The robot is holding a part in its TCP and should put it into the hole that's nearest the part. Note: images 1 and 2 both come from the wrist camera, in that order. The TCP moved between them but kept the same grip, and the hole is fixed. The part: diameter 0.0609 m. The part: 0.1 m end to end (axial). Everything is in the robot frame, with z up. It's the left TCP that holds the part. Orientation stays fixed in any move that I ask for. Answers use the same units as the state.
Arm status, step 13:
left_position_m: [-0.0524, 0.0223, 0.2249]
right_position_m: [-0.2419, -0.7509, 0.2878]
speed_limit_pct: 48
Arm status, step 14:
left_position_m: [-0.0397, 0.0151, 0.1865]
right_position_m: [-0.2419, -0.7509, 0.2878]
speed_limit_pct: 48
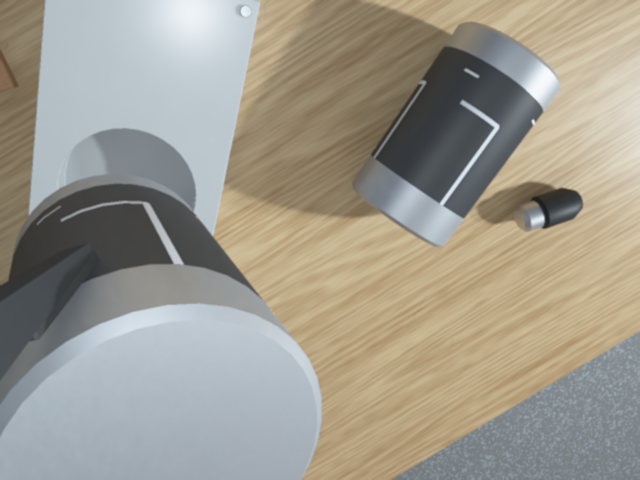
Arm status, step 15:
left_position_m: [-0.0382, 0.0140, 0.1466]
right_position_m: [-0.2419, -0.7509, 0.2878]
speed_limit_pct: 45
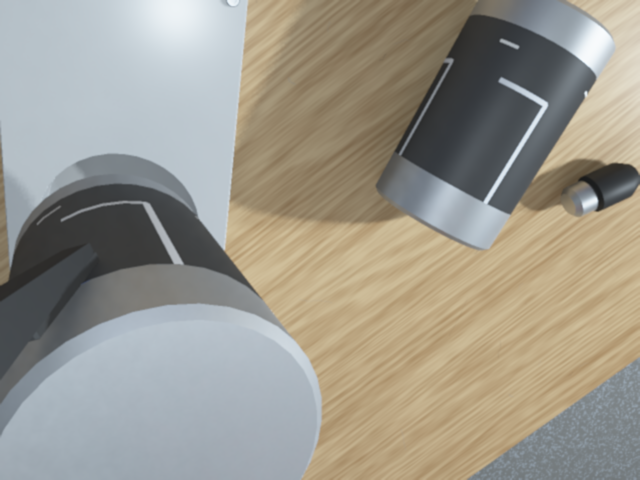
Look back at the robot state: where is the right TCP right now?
[-0.2419, -0.7509, 0.2878]
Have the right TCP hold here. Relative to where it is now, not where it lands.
[0.0000, 0.0000, 0.0000]
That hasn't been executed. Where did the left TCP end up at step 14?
[-0.0397, 0.0151, 0.1865]
